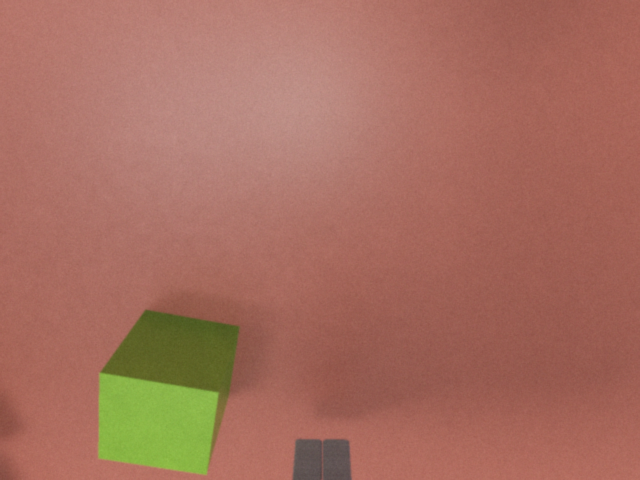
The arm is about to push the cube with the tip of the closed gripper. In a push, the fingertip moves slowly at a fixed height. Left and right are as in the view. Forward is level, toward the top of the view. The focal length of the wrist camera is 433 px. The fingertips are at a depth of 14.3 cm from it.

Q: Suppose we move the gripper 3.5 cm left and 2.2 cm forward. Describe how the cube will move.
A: It slides along with almost no turn.
